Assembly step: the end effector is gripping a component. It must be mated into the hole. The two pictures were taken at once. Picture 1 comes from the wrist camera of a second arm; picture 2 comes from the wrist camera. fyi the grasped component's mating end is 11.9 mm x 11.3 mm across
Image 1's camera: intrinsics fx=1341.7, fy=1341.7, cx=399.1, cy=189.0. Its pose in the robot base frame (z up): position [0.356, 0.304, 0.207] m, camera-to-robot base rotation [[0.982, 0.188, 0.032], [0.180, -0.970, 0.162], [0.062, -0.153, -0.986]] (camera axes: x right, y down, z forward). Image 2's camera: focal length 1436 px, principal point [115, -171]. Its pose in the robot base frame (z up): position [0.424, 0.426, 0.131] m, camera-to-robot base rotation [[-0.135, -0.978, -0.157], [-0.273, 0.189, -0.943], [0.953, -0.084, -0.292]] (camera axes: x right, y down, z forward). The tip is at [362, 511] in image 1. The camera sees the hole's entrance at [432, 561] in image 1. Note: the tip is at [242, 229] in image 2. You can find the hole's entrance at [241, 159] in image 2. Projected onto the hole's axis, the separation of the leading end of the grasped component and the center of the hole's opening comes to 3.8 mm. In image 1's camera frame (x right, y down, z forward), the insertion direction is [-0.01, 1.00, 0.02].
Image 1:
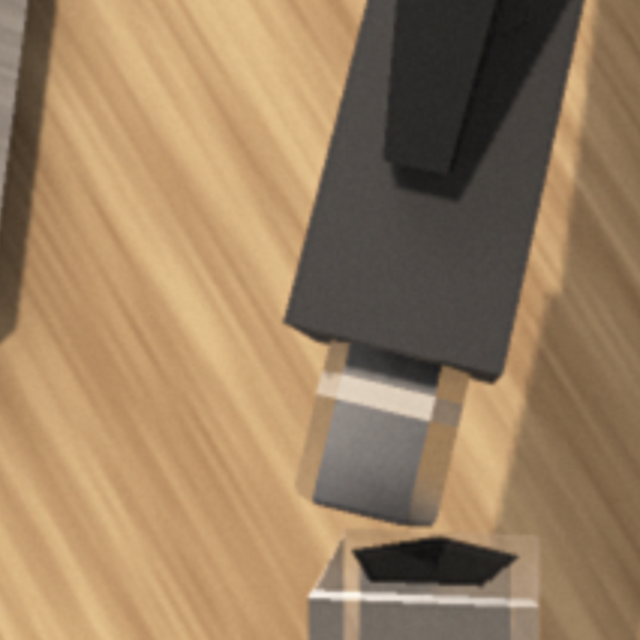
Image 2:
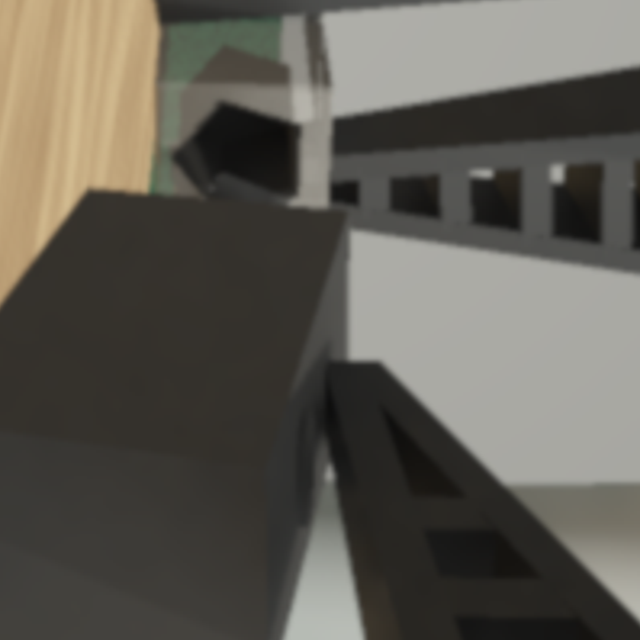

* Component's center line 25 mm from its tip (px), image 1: [434, 208]
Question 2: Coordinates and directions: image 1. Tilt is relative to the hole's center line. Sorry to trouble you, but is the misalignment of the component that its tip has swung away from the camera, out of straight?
No
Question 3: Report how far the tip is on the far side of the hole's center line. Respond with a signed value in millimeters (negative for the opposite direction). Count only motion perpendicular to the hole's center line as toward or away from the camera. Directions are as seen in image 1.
1
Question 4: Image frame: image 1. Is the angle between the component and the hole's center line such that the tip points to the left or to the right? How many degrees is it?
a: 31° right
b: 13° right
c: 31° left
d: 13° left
d
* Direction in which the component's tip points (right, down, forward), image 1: [-0.23, 0.96, -0.16]
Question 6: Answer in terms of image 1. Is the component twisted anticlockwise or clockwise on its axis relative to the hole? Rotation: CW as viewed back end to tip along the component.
Anticlockwise
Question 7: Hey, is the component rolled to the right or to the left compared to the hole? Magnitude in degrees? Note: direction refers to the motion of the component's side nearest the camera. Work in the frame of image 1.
Right, 3°
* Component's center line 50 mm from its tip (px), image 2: [98, 532]
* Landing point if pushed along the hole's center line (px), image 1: [361, 558]
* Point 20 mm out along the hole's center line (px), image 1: [434, 308]
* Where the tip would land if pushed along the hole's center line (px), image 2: [242, 206]
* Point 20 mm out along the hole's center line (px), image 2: [244, 287]
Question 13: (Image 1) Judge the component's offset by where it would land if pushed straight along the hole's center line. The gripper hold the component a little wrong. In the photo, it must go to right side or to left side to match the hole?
Right side
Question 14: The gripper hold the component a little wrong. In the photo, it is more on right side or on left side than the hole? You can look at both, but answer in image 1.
Left side
